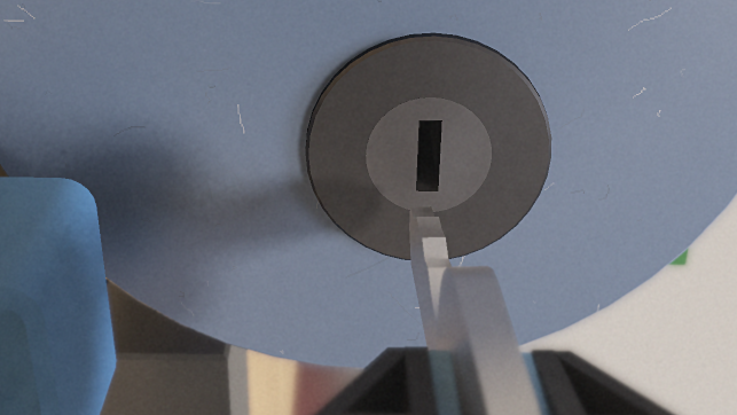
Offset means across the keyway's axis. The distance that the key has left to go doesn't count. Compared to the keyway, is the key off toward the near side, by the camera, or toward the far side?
Toward the far side, 4.3 mm.
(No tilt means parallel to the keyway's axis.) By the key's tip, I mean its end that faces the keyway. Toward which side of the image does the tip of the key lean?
Left
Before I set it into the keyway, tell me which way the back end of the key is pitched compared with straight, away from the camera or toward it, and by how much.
Away from the camera by 4°
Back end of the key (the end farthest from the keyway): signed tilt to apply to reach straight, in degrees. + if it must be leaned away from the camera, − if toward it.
-4°
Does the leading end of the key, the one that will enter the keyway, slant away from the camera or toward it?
toward
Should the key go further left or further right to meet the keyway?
right
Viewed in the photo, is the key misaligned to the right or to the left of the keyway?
Left
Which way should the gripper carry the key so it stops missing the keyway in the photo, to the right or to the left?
It should carry it to the right.
